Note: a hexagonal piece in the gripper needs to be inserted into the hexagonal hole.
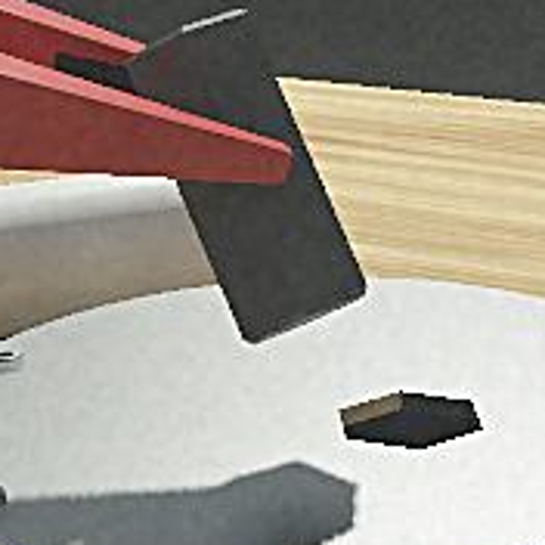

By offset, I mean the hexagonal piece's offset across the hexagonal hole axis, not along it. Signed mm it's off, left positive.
13.7 mm

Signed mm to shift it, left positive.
-13.7 mm

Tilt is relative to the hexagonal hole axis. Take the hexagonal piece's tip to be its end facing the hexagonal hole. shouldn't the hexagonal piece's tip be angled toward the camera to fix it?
no

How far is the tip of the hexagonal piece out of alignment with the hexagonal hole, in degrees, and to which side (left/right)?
21 degrees, right

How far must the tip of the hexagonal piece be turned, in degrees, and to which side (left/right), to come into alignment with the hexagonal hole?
21 degrees, left

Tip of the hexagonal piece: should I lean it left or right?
Left.

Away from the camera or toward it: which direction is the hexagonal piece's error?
Toward the camera.

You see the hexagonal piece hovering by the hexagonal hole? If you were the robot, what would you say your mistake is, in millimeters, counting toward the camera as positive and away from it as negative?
+7.8 mm

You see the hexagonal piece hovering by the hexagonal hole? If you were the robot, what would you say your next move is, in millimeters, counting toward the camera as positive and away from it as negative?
-7.8 mm
